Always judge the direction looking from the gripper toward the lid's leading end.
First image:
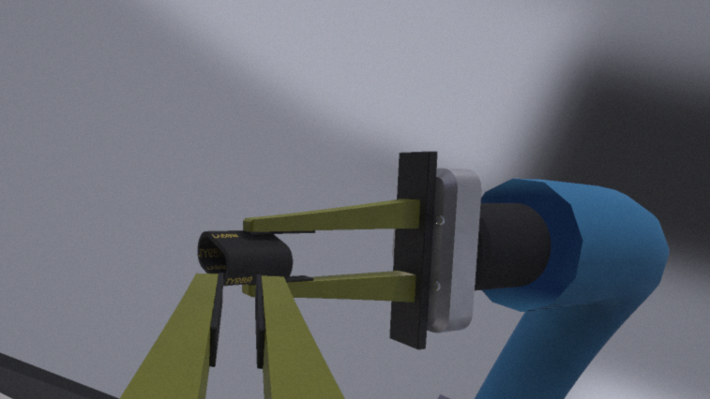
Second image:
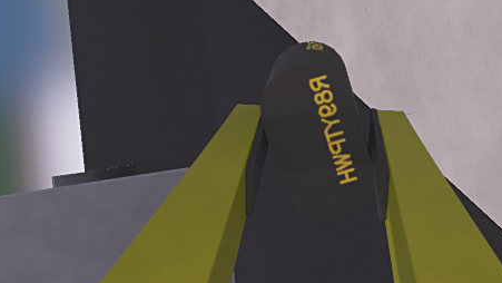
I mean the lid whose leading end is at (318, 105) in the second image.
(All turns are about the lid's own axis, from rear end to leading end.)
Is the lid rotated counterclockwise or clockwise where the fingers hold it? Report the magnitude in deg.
18.8° counterclockwise
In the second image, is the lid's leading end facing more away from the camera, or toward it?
away
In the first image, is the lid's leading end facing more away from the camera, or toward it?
toward
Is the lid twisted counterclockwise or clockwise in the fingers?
counterclockwise
